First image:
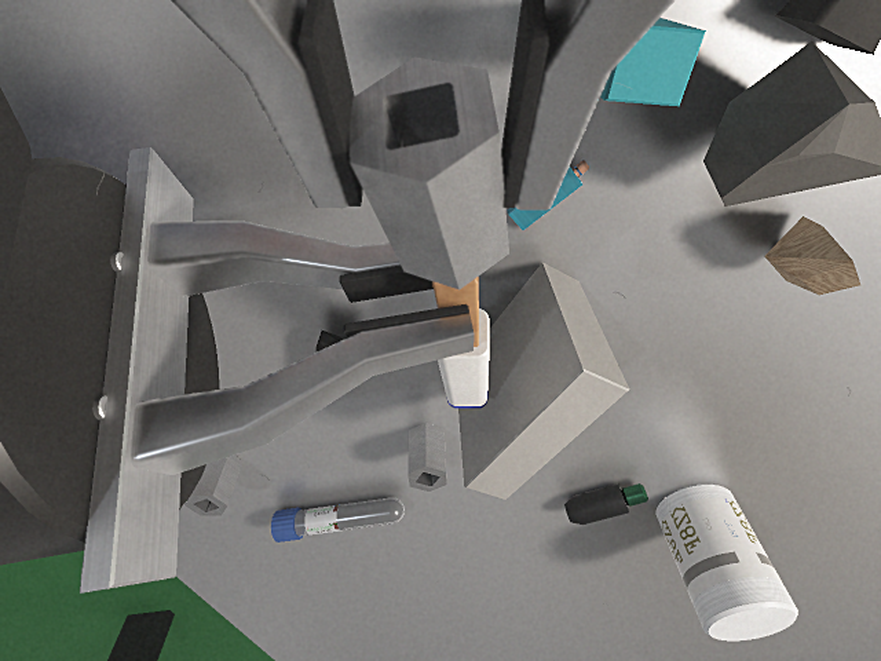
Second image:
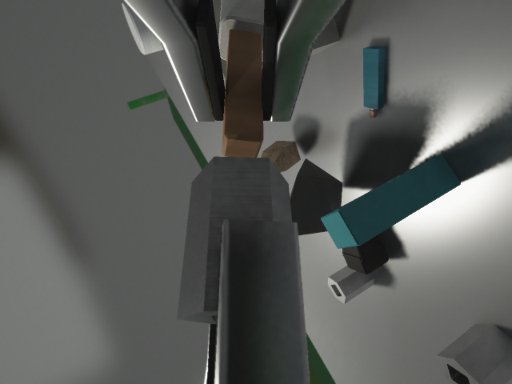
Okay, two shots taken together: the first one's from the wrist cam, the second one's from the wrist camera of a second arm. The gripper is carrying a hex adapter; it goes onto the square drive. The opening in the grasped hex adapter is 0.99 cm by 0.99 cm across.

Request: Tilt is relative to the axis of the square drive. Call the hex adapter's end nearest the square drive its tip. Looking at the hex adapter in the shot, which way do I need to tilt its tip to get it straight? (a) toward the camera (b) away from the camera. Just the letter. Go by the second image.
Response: a
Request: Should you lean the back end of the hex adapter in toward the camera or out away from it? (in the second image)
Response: away
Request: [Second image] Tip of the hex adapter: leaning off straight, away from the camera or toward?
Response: Away
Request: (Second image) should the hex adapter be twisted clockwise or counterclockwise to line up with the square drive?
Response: clockwise
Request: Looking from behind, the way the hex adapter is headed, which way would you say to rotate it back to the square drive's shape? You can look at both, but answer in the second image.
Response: Clockwise.
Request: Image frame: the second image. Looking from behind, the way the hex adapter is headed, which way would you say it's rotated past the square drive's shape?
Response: Counterclockwise.
